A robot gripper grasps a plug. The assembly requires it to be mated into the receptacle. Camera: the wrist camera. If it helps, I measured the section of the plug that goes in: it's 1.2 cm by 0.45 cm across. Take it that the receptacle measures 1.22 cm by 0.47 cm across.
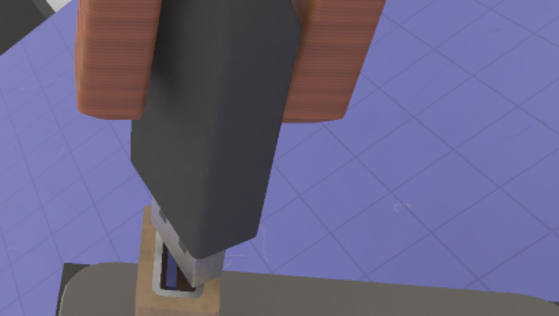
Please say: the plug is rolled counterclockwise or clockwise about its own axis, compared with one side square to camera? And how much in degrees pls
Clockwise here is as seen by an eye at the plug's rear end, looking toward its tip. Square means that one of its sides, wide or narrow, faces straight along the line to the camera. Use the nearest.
counterclockwise, 34 deg
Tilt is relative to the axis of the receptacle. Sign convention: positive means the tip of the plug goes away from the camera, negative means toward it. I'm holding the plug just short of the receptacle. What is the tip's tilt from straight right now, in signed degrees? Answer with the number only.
8
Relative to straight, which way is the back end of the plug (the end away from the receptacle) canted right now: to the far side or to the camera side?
Camera side
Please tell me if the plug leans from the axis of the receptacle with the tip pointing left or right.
left
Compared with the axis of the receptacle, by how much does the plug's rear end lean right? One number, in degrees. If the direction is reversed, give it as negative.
2
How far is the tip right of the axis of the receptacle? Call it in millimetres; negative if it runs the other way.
0.7
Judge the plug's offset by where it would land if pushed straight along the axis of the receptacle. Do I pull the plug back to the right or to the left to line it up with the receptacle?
left
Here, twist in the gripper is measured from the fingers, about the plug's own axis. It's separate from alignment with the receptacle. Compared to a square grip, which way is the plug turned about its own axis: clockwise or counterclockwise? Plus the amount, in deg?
counterclockwise, 23 deg
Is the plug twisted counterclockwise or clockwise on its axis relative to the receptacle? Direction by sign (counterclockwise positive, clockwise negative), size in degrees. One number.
31
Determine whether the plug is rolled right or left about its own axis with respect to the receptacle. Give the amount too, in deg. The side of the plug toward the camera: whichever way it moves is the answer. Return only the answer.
right, 31 deg
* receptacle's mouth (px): (179, 255)
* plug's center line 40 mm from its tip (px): (208, 38)
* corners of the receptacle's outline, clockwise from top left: (164, 222), (197, 224), (195, 292), (159, 289)
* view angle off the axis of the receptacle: 40 deg
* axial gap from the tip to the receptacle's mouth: 1.7 mm
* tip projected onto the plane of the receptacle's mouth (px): (184, 255)
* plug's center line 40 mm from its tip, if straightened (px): (198, 4)
